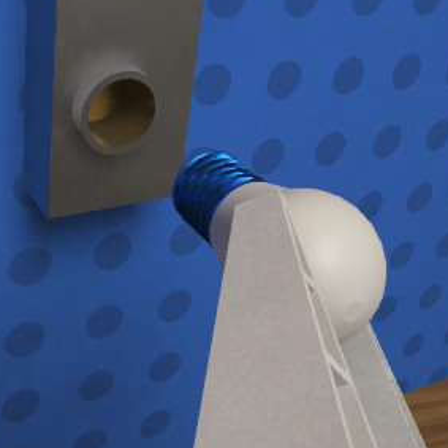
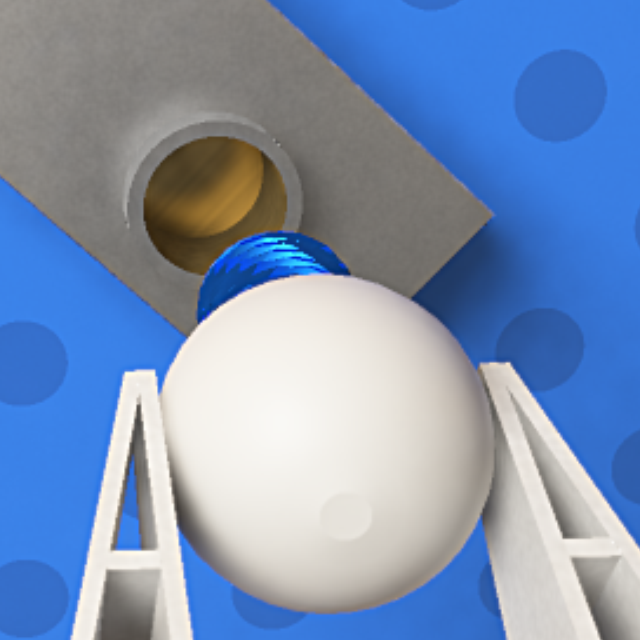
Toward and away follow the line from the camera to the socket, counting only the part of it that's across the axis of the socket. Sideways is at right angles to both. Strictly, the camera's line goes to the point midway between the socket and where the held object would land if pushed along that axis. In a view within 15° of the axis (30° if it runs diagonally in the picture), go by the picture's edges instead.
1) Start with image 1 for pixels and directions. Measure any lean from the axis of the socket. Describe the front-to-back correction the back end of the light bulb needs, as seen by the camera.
Leaning away from the camera
